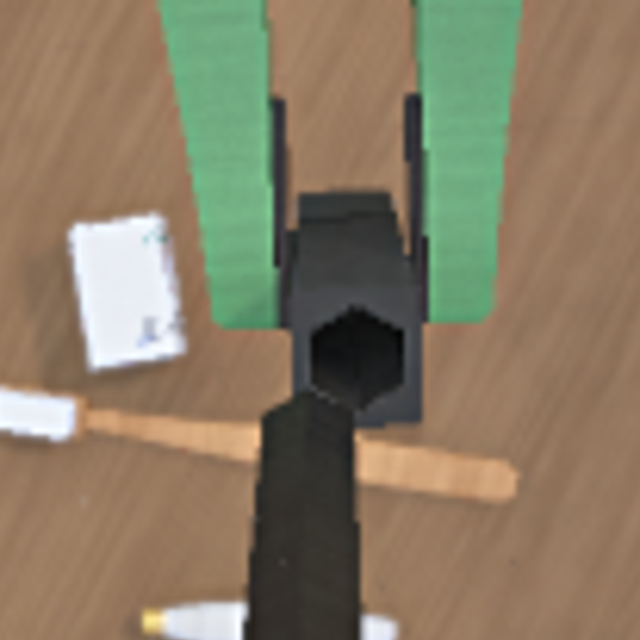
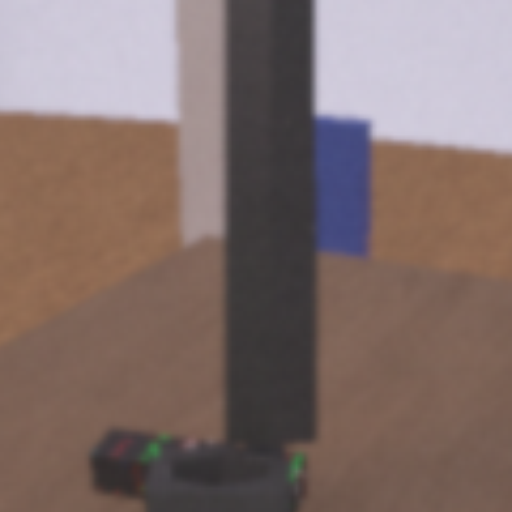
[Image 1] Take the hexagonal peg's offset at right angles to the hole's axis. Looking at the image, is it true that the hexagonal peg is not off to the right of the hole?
Yes
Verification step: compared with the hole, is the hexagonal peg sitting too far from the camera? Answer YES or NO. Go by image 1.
YES
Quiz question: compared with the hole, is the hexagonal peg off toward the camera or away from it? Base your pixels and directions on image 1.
Away from it
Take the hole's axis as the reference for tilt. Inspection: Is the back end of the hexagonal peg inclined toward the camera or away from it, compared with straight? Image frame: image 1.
The back end is inclined 6° away from the camera.
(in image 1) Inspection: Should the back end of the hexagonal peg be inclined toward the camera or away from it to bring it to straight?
The back end should be inclined 6° toward the camera.
